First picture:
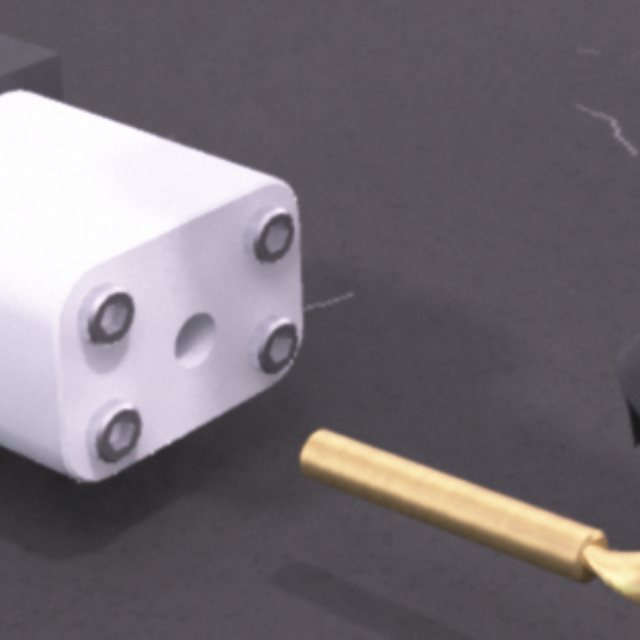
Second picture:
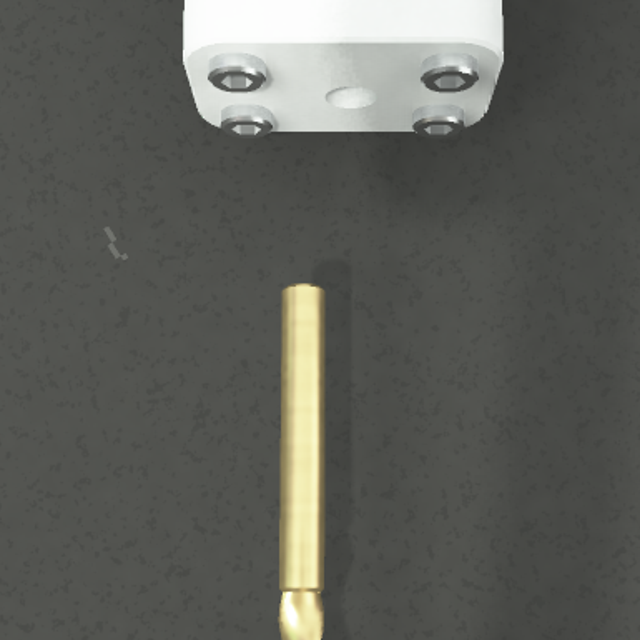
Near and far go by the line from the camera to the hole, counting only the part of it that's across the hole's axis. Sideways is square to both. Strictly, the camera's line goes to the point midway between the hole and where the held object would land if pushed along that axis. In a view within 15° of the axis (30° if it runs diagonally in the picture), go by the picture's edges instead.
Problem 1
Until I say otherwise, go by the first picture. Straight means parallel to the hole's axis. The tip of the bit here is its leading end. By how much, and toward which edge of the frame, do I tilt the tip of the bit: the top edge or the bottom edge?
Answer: 2° toward the top edge
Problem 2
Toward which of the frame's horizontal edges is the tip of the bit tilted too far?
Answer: Toward the bottom edge
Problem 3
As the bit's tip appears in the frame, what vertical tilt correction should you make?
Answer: Tip tilted up
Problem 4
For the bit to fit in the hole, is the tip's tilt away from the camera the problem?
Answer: Yes
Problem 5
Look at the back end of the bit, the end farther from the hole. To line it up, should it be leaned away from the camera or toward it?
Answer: Away
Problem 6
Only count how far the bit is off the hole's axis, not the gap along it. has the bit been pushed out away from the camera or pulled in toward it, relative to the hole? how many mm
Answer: pulled in toward the camera, 2 mm
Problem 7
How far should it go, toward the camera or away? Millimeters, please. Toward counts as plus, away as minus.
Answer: -2 mm
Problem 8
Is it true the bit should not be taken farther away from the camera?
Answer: No
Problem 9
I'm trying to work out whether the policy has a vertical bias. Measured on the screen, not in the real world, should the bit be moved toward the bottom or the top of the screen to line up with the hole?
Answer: Top
